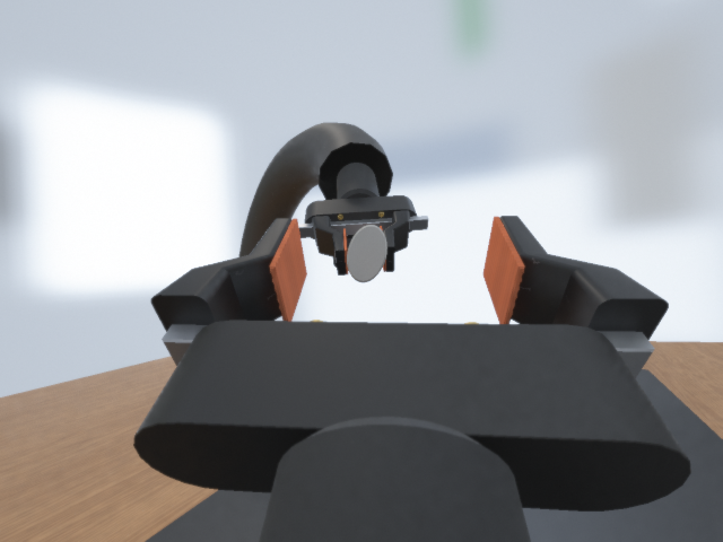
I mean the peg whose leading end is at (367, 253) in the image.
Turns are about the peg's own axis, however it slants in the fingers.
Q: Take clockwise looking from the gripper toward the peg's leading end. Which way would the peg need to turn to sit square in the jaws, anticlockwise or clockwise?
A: clockwise
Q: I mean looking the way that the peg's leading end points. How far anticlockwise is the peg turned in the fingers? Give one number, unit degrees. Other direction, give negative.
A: 18
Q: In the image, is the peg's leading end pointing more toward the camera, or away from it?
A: toward
